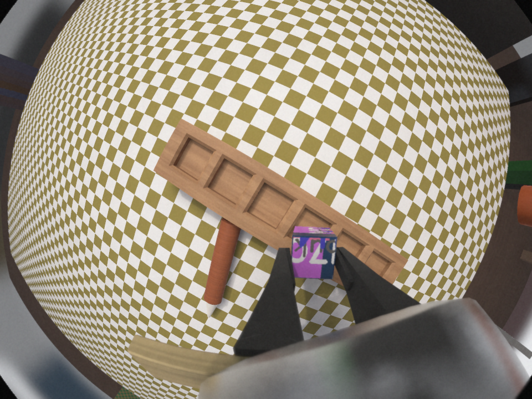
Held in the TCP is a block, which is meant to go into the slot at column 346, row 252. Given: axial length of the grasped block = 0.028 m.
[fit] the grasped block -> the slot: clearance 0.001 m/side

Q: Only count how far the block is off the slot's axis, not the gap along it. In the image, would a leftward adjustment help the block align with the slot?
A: No

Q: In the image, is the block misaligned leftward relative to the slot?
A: Yes

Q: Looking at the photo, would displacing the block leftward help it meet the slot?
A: No

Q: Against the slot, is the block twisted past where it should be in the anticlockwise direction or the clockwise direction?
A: anticlockwise

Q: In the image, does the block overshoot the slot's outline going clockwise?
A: No.

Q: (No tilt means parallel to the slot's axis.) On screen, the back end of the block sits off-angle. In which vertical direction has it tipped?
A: Up

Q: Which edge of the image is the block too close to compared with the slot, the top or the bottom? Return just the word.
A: top

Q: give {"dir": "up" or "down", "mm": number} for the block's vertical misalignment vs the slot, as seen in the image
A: {"dir": "up", "mm": 11}

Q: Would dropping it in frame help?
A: Yes

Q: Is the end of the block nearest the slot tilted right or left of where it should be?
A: right
